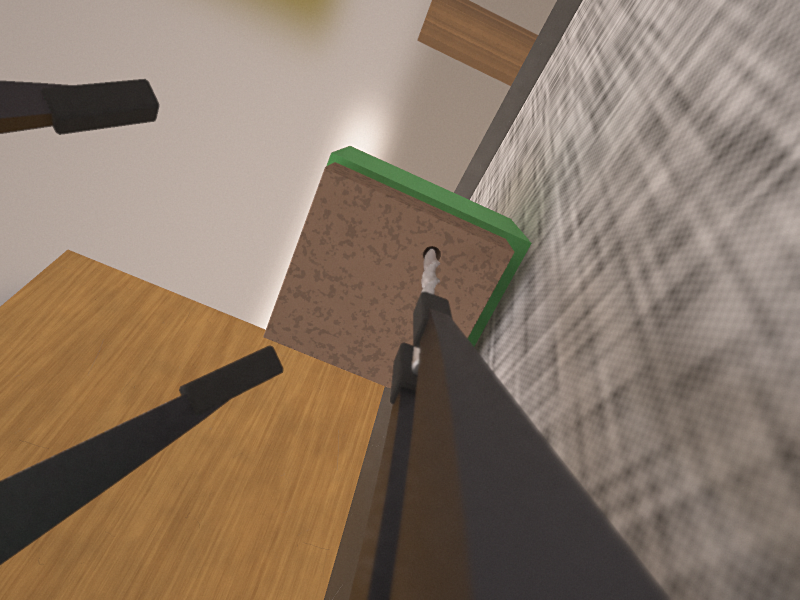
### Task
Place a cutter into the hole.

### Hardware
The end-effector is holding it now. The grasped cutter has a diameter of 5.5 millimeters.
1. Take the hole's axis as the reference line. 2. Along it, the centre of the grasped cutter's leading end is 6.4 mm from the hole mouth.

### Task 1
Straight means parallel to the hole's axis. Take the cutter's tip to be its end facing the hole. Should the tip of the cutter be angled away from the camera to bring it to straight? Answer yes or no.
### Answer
yes

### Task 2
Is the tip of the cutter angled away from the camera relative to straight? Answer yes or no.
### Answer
no

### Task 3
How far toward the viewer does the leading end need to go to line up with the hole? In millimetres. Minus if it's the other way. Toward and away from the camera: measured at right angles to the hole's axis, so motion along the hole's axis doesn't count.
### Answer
-1.3

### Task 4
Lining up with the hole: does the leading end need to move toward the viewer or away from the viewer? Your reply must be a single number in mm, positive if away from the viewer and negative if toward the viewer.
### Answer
1.3
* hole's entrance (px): (432, 255)
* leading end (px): (432, 256)
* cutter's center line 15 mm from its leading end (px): (431, 273)
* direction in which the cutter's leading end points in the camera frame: [0.09, -0.44, 0.89]
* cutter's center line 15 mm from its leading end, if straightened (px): (433, 269)
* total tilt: 6°
